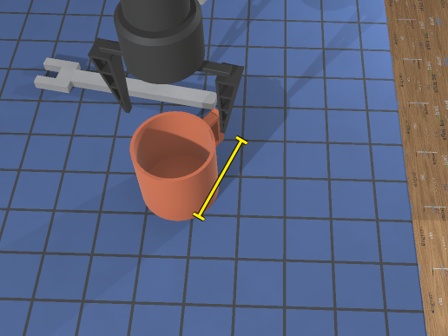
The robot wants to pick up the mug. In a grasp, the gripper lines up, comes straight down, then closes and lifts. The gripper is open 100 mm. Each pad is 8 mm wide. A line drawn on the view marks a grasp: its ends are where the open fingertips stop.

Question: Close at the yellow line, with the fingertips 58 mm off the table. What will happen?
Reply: The fingers miss it, and close on air.
